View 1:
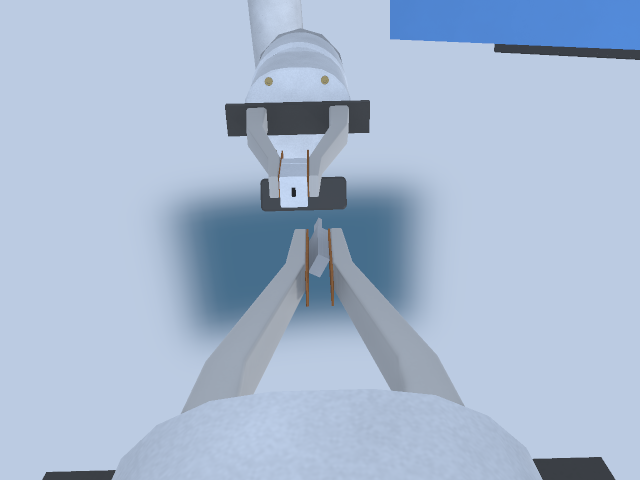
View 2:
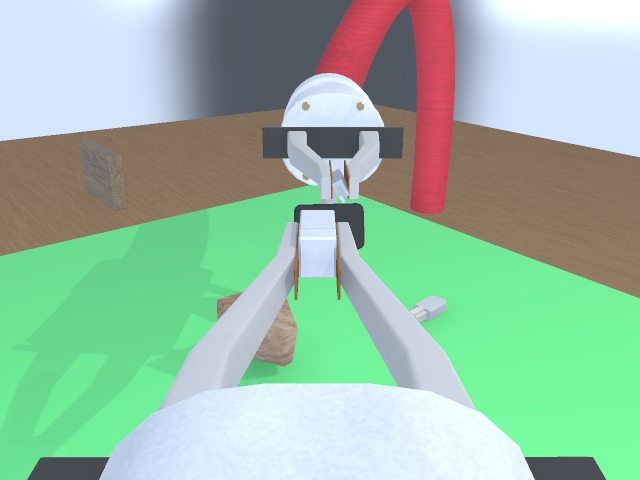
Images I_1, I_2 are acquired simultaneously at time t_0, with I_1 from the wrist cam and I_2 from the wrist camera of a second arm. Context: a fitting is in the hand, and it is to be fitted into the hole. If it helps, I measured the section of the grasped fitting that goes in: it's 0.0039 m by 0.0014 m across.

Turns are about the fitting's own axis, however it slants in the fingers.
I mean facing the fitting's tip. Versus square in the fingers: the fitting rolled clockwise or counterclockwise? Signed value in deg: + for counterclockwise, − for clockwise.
28
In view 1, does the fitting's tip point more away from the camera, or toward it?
away
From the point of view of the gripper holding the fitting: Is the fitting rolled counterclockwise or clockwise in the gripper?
clockwise
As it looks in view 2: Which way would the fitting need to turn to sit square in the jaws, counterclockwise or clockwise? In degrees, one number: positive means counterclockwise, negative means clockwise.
-28
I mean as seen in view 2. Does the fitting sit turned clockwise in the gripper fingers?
no
